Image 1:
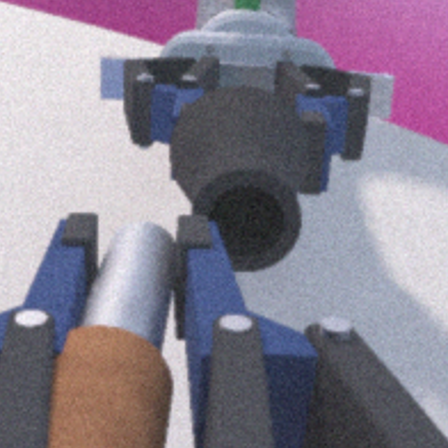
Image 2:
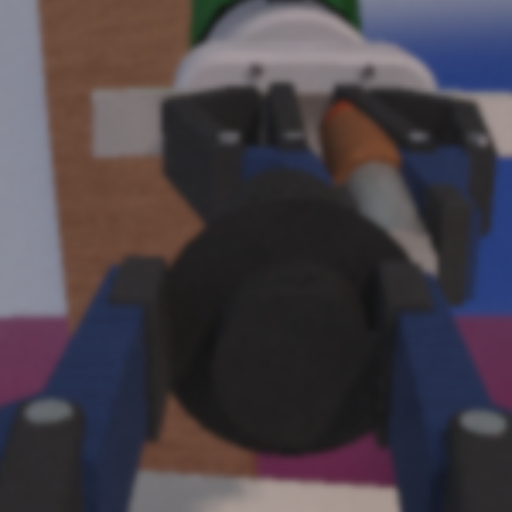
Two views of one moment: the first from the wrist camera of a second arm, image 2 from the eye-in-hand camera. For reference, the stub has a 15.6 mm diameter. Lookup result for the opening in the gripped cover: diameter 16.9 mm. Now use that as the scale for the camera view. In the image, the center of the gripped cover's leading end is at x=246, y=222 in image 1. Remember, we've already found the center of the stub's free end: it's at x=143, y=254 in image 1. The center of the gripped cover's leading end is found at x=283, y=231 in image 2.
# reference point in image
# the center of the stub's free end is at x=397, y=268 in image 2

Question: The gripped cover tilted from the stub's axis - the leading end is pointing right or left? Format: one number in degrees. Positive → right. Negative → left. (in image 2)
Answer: -1
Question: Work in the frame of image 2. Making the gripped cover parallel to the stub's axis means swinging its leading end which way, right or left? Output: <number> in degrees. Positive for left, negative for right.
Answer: -1
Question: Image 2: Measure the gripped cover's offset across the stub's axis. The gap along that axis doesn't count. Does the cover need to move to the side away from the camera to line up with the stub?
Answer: Yes
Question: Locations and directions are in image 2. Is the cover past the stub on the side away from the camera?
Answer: No
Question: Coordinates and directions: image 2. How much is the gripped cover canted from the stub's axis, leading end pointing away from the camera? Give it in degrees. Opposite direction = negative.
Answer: 1
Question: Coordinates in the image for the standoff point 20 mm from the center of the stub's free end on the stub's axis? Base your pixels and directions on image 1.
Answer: x=152, y=222
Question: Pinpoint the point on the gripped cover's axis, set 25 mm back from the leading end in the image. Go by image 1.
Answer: x=242, y=184
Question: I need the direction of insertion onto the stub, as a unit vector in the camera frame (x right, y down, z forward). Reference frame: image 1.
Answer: [-0.14, 0.44, -0.89]
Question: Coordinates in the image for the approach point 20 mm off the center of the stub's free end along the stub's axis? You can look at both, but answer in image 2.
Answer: x=408, y=308
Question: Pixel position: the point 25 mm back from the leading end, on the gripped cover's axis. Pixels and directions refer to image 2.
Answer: x=287, y=275
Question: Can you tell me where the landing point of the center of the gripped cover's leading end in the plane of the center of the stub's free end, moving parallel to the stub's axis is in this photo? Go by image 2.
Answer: x=283, y=226
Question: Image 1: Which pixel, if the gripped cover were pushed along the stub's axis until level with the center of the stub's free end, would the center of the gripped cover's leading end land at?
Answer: x=246, y=227
